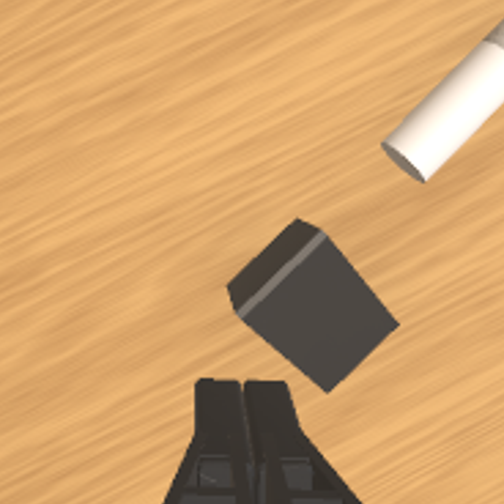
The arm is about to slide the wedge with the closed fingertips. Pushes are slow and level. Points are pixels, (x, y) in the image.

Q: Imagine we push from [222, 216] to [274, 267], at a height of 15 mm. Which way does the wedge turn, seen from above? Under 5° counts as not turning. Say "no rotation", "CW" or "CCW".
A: no rotation
